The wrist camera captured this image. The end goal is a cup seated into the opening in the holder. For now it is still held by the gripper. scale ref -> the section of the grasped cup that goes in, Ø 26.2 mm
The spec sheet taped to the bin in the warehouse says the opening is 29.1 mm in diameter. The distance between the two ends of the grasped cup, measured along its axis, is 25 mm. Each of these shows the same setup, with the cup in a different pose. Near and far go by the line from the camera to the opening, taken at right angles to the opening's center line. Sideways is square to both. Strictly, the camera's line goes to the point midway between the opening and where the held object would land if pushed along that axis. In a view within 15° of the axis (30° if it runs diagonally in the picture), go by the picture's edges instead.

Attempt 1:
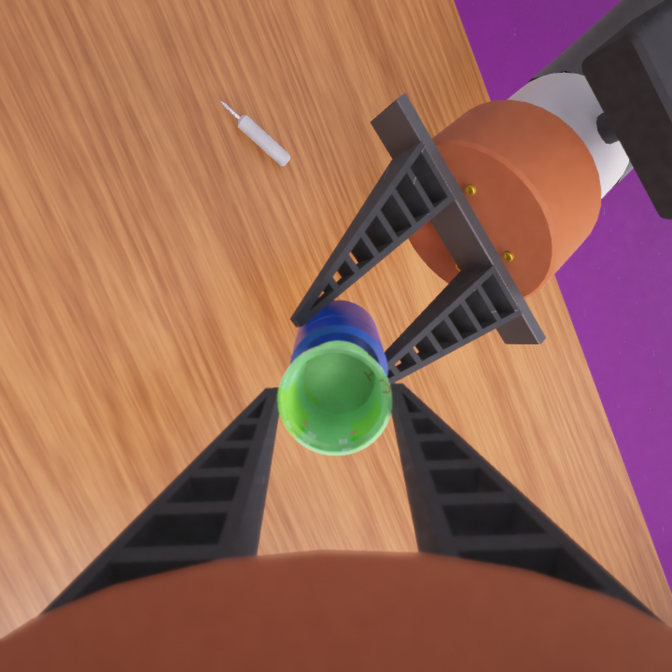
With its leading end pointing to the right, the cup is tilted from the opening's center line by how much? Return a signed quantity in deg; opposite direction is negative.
3

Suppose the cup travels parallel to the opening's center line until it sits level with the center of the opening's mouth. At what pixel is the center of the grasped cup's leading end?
[338, 372]

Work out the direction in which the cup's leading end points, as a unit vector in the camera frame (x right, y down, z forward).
[0.06, -0.17, 0.98]

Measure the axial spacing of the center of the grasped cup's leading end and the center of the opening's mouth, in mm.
5 mm

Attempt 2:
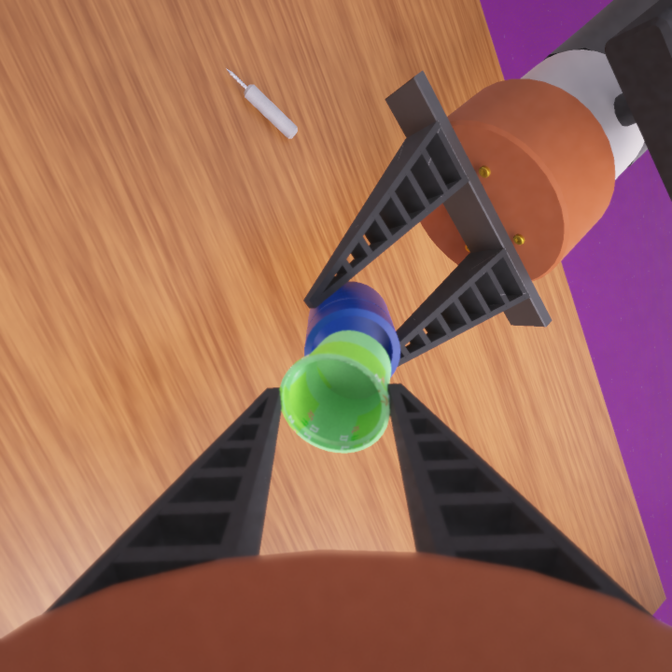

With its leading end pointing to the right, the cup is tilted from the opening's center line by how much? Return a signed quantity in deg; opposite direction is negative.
15

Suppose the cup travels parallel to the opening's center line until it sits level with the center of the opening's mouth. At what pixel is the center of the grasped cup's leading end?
[350, 353]

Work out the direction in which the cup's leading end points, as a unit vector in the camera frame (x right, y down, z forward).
[0.26, -0.40, 0.88]

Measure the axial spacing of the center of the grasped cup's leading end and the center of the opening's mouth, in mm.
11 mm

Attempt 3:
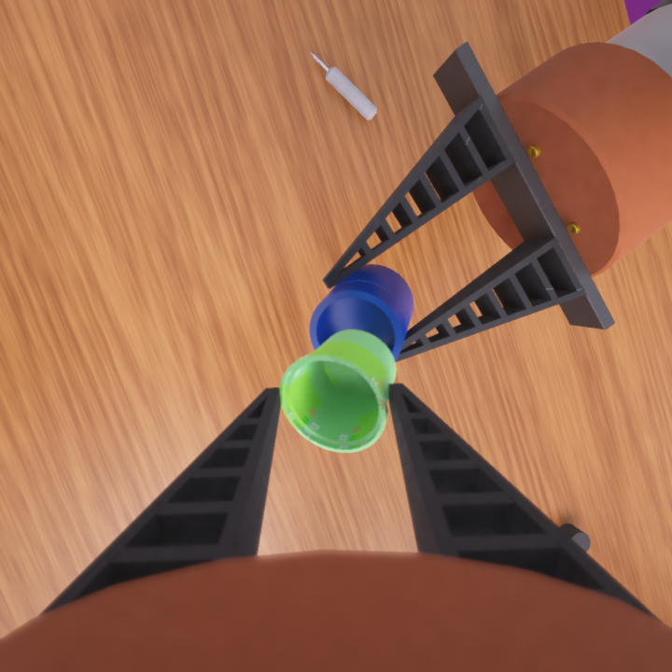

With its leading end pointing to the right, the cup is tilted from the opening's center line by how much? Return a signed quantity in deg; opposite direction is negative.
4

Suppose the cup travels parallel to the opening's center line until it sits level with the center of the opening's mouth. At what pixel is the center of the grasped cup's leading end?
[366, 347]

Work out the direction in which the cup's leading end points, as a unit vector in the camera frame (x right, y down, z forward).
[0.36, -0.42, 0.83]

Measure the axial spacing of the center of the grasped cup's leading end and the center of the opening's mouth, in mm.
14 mm

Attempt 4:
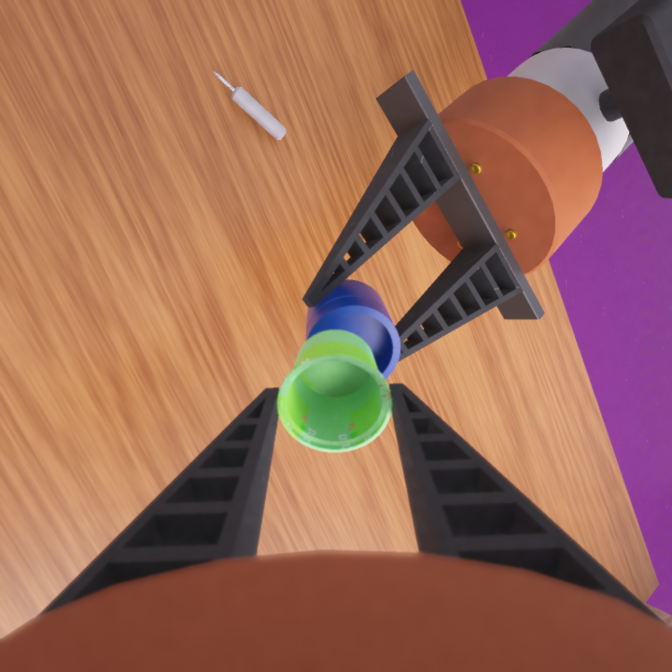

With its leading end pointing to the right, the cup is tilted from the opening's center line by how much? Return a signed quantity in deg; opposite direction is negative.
3

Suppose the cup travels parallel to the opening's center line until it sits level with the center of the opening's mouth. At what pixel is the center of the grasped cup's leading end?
[334, 351]

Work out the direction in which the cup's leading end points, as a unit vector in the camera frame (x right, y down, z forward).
[0.01, -0.42, 0.91]

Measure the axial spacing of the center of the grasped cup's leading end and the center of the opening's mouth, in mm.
11 mm
